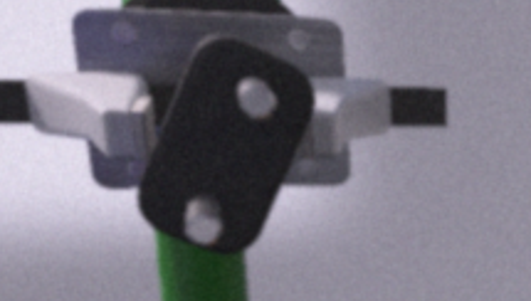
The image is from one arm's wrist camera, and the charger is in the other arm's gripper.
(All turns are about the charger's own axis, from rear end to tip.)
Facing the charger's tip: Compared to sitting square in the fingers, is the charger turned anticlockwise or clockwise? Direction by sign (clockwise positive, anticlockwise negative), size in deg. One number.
26
